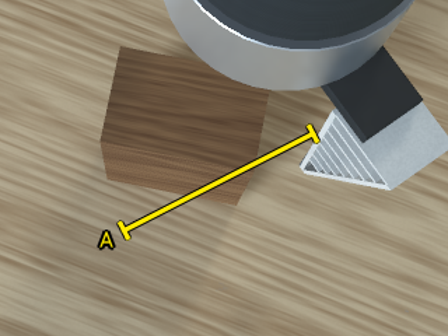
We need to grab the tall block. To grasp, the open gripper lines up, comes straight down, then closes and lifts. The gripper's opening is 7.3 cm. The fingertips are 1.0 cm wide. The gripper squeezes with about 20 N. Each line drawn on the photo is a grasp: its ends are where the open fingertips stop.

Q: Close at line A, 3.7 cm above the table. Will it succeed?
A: No
